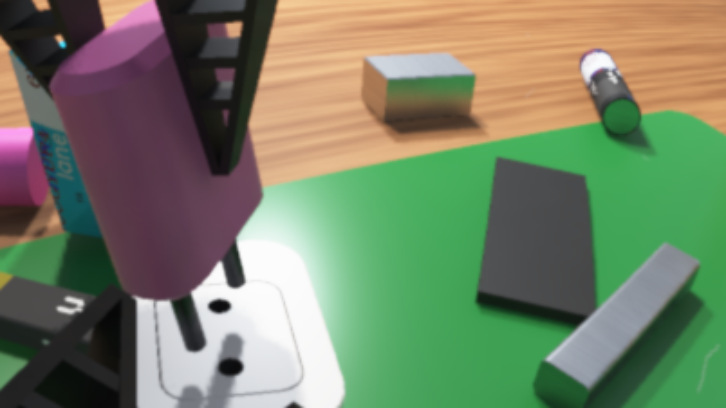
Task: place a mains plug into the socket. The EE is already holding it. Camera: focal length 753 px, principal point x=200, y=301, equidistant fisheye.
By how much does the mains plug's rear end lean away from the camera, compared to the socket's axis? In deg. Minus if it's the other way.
0
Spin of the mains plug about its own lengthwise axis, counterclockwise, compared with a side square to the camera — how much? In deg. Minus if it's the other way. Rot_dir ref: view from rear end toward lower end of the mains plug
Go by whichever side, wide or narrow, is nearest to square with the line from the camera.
-36
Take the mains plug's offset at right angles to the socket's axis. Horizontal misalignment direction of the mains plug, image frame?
left
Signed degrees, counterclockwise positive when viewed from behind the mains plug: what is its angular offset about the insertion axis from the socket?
-32
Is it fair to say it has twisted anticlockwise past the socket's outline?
No
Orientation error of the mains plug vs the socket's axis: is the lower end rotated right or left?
Right
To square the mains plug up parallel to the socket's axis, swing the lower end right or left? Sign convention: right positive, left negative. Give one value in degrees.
-11
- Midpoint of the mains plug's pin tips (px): x=217, y=314
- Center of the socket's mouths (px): x=225, y=335
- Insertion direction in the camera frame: [0.03, 0.78, 0.63]
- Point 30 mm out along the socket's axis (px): x=222, y=210
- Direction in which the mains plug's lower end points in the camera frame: [0.22, 0.76, 0.62]
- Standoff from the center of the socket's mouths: 6 mm
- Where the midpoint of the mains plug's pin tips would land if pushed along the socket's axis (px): x=218, y=335
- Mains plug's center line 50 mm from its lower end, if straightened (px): x=210, y=78
